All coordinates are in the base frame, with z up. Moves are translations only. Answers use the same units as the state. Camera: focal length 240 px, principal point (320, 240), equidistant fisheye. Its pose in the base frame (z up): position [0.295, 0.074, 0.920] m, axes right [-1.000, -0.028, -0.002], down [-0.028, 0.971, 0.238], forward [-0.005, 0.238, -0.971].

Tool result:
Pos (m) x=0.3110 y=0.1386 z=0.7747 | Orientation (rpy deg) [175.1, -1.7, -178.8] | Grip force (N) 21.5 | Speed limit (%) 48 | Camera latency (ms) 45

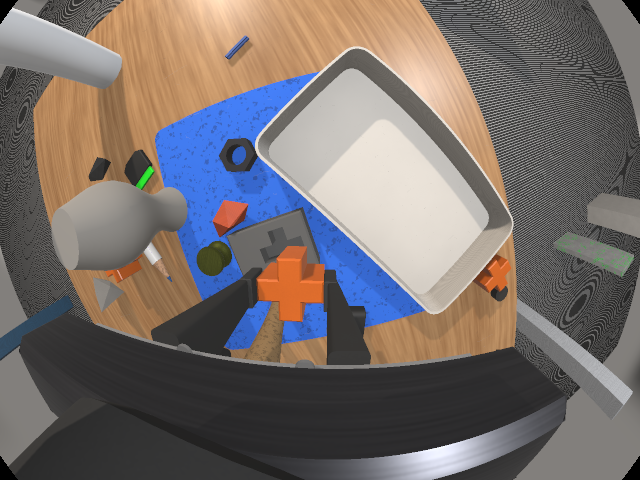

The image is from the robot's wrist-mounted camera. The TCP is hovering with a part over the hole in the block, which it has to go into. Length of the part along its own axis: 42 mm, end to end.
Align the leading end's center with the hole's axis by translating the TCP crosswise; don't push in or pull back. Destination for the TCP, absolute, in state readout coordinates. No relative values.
x=0.3290 y=0.1334 z=0.7747

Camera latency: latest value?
45 ms
